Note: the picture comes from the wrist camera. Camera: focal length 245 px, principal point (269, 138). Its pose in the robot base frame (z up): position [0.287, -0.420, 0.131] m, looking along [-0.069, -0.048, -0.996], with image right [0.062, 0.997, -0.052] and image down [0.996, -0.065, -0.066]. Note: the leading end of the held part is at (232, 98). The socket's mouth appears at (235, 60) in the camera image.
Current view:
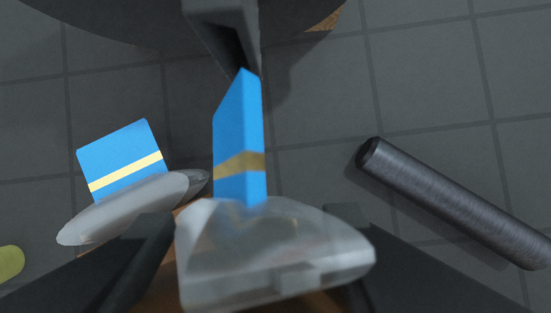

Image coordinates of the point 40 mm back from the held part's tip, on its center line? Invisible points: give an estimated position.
(237, 262)

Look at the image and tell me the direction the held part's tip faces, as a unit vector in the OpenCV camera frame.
[-0.06, -0.98, 0.19]

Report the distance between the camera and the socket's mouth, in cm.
6.3 cm

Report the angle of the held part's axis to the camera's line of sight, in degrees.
69 degrees

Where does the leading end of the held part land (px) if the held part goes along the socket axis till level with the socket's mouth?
(231, 68)

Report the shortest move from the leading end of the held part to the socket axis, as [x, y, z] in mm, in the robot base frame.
[0.0, 2.2, 5.4]

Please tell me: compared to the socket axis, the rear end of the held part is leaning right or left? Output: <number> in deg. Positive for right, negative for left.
-1

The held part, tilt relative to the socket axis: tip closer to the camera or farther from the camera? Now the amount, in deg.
Farther, 7 degrees

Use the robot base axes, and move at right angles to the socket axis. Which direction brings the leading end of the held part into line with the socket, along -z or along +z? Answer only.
+z

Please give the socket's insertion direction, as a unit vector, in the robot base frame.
[-1.00, 0.00, 0.00]

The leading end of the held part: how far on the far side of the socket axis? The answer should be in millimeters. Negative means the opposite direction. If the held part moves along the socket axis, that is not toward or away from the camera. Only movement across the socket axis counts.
5.7

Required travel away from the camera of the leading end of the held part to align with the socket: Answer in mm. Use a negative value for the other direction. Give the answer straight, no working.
-5.7

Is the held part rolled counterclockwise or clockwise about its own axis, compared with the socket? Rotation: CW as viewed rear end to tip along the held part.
Clockwise

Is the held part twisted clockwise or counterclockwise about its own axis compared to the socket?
Clockwise

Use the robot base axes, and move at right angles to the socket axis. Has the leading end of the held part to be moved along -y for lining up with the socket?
No
